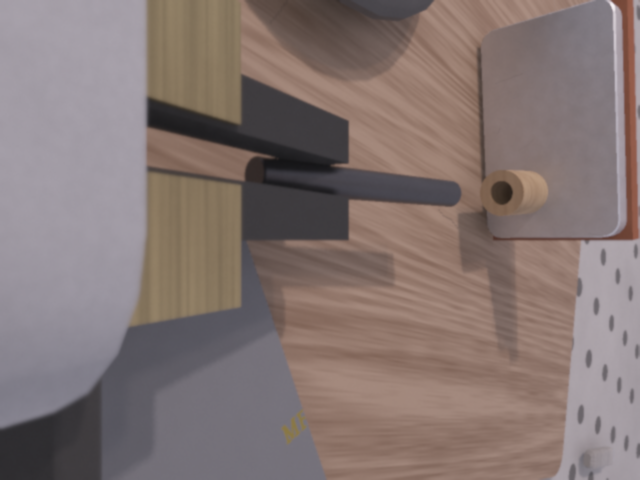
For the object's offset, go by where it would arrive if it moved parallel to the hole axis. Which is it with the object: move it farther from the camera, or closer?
Move it farther from the camera, 5.4 mm.
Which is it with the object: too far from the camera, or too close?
Too close to the camera, 5.4 mm.
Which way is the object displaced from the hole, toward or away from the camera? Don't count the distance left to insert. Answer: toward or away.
toward
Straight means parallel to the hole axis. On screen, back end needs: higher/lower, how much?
Lower, 4°
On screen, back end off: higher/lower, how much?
Higher, 4°
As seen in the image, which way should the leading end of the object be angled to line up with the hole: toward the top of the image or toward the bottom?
top
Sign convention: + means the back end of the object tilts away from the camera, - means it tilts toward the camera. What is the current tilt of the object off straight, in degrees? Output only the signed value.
+4
